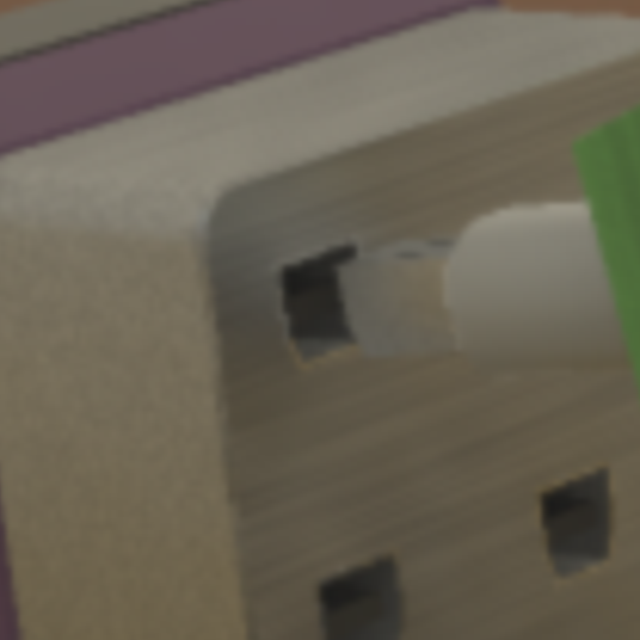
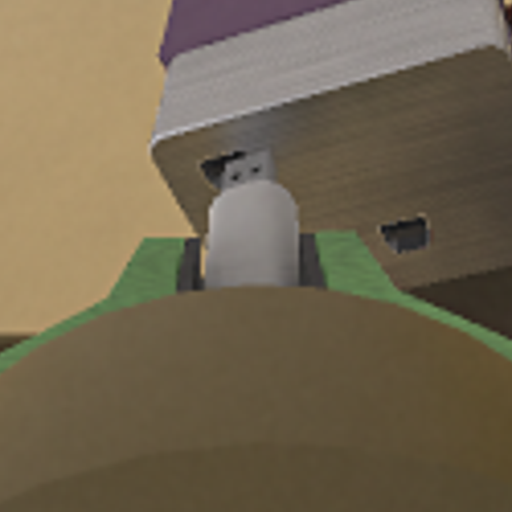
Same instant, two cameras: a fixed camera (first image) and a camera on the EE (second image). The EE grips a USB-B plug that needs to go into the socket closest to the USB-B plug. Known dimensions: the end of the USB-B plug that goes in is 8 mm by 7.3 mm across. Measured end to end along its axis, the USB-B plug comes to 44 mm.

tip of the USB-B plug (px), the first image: (375,300)
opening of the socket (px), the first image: (323,304)
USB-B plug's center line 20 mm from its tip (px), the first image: (588,286)
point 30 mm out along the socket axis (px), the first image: (629,336)
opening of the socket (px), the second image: (228,172)
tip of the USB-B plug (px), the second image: (254,172)
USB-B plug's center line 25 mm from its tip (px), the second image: (252,260)
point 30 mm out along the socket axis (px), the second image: (211,299)
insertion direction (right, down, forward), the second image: [0.07, -0.64, 0.77]
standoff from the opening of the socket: 0.9 mm
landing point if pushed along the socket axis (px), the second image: (254,169)
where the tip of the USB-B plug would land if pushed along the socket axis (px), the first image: (366,300)
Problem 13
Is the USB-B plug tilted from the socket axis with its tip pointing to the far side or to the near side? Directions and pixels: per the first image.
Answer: near side
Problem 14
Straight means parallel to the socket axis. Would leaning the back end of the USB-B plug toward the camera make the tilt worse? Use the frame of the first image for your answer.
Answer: No
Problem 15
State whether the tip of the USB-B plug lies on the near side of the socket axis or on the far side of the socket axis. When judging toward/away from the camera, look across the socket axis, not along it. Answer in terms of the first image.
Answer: far side
